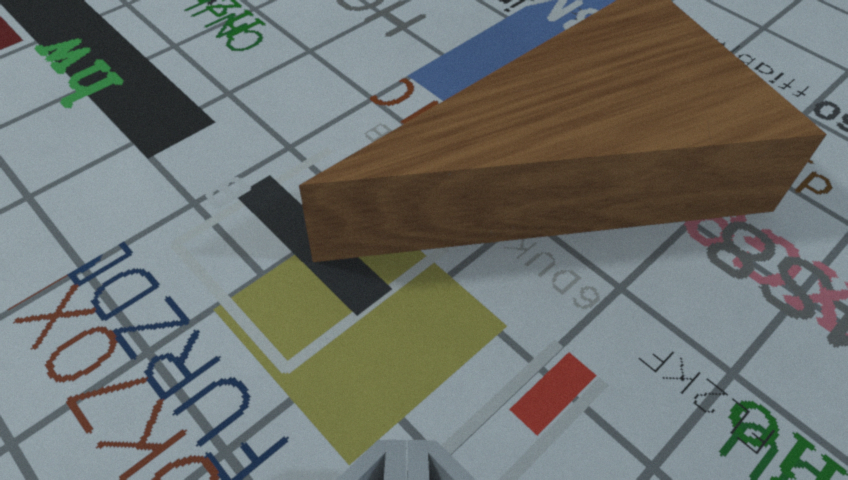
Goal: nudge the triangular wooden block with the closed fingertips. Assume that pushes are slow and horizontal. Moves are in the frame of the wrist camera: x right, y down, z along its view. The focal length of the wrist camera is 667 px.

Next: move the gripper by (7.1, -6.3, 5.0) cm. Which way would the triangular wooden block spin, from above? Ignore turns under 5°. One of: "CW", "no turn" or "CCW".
CCW

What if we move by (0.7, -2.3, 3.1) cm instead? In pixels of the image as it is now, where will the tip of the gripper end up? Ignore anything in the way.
(443, 305)
